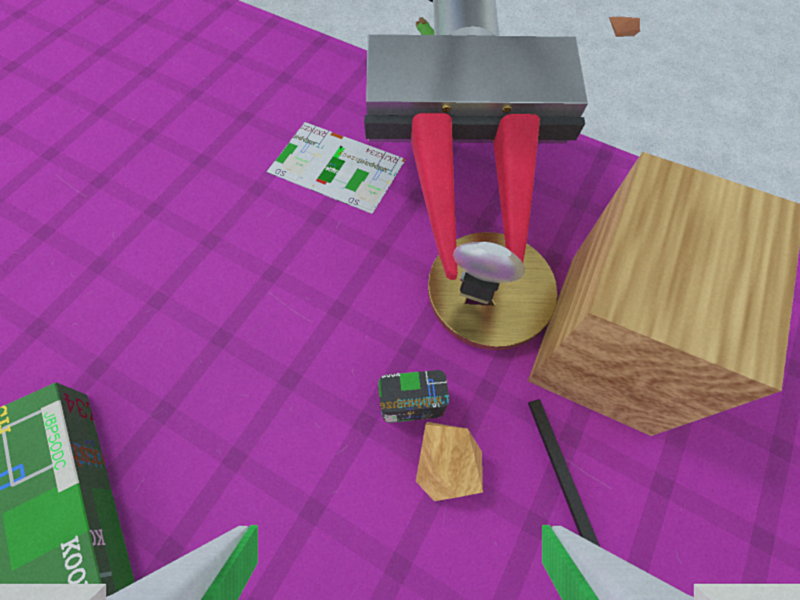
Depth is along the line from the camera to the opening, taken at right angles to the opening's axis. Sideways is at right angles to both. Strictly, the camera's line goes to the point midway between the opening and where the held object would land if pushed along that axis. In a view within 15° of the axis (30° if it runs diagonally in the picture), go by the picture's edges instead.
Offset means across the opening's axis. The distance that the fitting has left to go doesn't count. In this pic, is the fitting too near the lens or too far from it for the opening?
Too near

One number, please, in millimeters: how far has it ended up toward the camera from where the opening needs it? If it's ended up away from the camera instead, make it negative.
+4 mm

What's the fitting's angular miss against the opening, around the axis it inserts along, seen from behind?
16.1 degrees clockwise

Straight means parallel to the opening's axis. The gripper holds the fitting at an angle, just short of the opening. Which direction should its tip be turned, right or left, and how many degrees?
Right, 2.4 degrees

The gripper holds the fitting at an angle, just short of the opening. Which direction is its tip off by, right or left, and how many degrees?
Left, 2.4 degrees

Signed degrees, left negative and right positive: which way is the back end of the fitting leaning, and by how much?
+2.4°

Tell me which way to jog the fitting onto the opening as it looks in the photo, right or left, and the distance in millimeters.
Right, 3 millimeters

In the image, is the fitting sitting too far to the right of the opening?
No

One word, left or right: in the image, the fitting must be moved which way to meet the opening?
right

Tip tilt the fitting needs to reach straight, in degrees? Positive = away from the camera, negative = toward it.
-1.9°

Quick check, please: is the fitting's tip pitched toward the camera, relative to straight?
No
